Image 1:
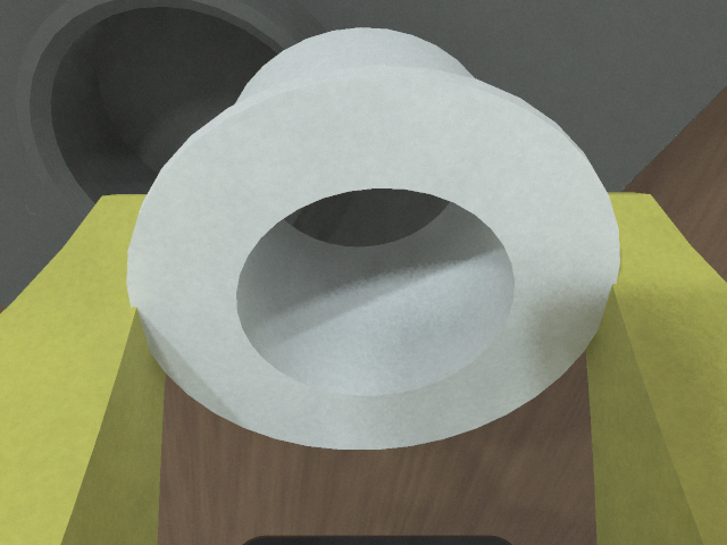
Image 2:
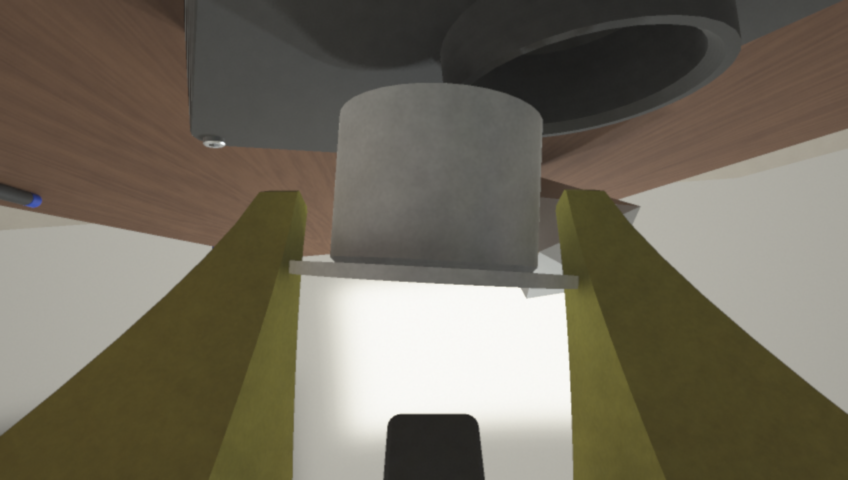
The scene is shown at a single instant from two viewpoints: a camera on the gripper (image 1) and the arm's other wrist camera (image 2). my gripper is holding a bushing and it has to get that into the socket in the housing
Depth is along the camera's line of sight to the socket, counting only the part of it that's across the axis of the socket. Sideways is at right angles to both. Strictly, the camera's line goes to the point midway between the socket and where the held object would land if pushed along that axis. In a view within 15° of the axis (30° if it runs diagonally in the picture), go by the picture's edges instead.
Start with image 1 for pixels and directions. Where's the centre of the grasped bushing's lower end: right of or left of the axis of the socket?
Right

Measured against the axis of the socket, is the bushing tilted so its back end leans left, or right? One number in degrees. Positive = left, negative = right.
-8

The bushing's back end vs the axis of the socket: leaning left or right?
Right

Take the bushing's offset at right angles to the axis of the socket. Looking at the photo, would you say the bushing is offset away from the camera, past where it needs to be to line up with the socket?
No

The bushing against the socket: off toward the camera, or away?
toward the camera
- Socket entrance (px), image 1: (187, 156)
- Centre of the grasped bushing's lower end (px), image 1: (361, 163)
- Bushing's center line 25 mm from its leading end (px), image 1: (374, 284)
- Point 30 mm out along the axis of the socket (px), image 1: (106, 295)
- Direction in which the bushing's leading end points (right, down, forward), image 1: [-0.05, -0.64, 0.77]
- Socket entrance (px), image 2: (577, 95)
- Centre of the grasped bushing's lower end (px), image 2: (440, 126)
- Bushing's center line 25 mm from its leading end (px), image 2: (433, 261)
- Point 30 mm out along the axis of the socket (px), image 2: (597, 259)
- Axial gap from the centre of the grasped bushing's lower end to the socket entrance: 2.8 mm
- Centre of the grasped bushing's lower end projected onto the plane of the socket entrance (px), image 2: (438, 112)
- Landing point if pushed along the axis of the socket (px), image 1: (363, 152)

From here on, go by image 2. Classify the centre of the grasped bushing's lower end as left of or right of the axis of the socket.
Left

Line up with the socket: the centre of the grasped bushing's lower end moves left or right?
Right
